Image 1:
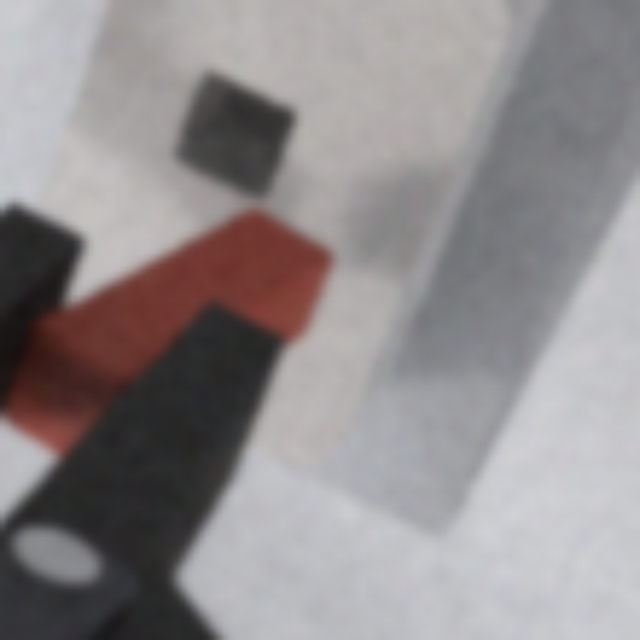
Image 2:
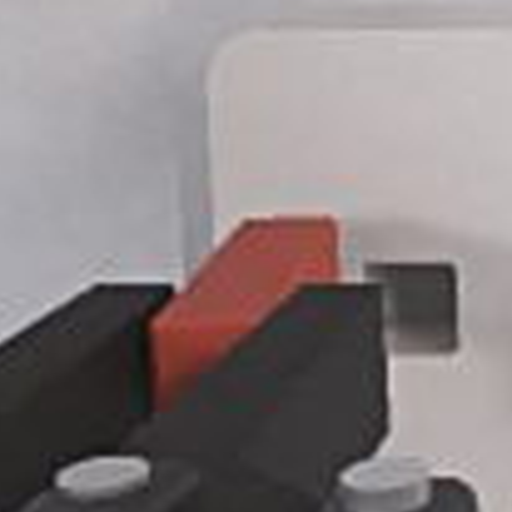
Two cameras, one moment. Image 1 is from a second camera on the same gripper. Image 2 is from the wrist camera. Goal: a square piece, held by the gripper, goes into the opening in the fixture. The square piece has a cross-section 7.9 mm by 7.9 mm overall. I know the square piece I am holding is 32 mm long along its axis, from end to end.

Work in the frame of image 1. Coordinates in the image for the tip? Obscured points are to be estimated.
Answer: (280, 270)

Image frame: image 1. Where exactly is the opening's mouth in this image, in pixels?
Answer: (235, 136)

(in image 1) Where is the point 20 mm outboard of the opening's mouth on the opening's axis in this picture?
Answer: (144, 224)

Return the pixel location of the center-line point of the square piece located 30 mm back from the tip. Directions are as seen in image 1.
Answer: (77, 391)

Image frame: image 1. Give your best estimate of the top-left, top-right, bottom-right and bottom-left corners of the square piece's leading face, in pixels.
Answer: (258, 210), (332, 254), (303, 329), (230, 285)

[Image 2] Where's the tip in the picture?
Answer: (291, 261)

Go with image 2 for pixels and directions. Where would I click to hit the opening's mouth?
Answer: (409, 309)

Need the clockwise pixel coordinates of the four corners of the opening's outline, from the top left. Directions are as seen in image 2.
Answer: (360, 263), (455, 263), (458, 355), (364, 355)

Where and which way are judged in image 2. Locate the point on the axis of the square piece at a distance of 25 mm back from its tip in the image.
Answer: (231, 344)

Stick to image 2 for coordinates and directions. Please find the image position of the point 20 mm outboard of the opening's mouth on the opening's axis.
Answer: (332, 376)

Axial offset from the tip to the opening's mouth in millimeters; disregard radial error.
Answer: 6 mm

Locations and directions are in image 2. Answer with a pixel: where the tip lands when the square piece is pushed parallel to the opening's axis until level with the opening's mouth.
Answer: (314, 245)

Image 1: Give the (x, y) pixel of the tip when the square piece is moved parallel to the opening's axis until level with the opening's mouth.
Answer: (302, 244)

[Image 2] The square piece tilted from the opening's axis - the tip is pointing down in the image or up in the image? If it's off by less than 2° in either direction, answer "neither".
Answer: neither

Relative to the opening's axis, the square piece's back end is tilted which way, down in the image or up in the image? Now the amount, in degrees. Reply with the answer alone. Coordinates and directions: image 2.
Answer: 0°

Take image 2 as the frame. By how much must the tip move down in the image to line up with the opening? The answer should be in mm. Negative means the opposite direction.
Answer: +6

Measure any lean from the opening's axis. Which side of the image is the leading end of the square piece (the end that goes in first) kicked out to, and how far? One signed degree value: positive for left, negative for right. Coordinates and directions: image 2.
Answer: 10°

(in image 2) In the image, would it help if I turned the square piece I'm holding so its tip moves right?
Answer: Yes

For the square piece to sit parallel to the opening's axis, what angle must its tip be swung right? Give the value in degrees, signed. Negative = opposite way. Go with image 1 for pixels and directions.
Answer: -9

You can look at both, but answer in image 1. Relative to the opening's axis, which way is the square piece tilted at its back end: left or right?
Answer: Left
